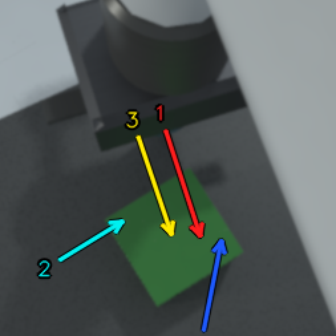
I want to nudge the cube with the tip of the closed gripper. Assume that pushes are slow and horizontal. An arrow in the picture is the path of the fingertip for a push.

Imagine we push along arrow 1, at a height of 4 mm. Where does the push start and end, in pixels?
From (165, 131) to (200, 235)

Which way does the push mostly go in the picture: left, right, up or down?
down

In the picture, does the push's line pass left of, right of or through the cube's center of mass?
Right of it

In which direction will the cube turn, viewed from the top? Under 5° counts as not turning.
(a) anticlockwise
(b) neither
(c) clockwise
c
